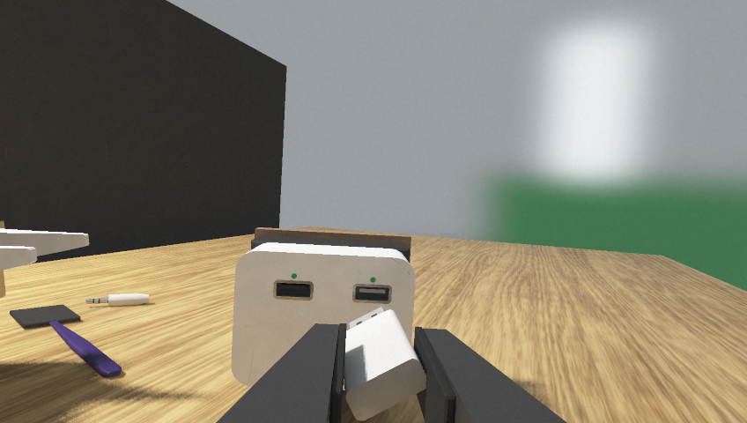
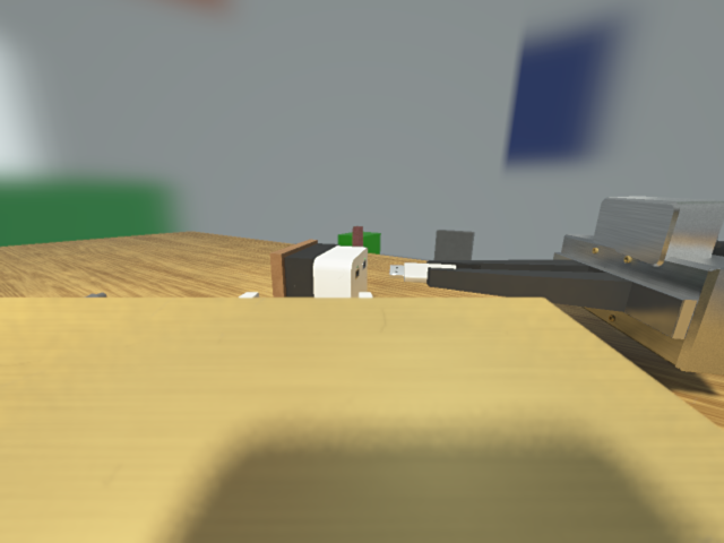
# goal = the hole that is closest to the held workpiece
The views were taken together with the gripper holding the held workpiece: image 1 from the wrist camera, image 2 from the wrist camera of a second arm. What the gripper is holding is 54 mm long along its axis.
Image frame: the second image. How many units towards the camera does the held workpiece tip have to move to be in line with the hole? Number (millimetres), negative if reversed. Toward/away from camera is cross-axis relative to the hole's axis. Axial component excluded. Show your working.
The second image: tip at [389, 271], hole at [364, 264]
The first image: tip at [368, 320], hole at [372, 293]
Let g be the gap along the axis, d the offset away from the second image's camera, and s the offset downward in the second image
s ≈ 4.2 mm
In the second image it looks 22.0 mm out along the axis: 0.98 g + 0.18 d = 22.0
In the first image it looks -2.5 mm across the axis (right is positive): 0.9 d - 0.44 s = -2.5
Solving: g = 22.6 mm, d = -0.7 mm
Answer: -0.7

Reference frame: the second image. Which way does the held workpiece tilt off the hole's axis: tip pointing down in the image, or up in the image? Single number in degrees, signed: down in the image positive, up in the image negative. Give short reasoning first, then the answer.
Tip at [389, 271]
20 mm back along its center line: [413, 272]
If it were straight, that would be at [413, 272]
The difference has a component of 0.3 px up in the image
At about 1.19 px/mm, that's 0.3 / 1.19 = 0.3 mm
Its rear end leans asin(0.3 / 20) = 1° that way, so its tip points down in the image
Answer: 1

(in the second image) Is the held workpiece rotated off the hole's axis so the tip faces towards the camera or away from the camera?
towards

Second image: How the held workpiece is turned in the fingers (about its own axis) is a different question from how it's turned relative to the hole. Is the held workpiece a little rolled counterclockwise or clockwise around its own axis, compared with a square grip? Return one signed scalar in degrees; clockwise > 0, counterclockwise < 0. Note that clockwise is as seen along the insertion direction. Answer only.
-29

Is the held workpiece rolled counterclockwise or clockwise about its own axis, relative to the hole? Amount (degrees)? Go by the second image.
counterclockwise, 29°

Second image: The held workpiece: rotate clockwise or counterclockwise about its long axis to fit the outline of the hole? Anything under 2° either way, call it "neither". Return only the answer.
clockwise
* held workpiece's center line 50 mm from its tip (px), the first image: [385, 382]
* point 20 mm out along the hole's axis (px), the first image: [374, 306]
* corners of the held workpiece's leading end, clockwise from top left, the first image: [348, 322], [381, 306], [387, 318], [354, 335]
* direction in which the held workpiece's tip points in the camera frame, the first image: [-0.09, -0.05, 1.00]
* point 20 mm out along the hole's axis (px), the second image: [387, 266]
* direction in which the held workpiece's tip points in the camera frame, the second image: [-0.99, -0.05, 0.13]
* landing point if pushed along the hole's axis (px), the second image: [363, 269]
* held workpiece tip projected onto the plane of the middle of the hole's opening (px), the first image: [366, 304]
